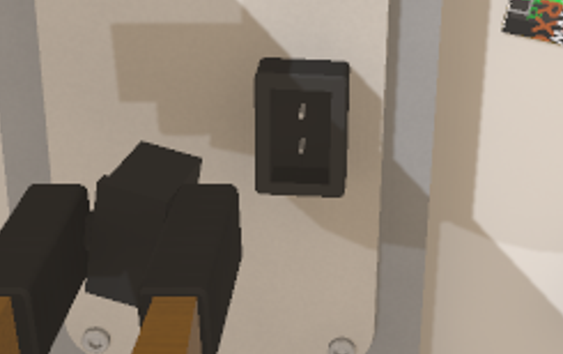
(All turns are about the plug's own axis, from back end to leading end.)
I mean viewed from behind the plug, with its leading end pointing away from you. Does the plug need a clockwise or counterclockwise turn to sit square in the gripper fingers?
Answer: Counterclockwise
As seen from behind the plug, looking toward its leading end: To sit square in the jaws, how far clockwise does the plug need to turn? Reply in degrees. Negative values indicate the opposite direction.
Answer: -13
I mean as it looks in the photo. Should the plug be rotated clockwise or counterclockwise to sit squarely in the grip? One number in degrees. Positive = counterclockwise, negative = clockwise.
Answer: 13
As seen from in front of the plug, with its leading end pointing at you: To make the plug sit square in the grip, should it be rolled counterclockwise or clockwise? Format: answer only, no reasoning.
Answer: Clockwise
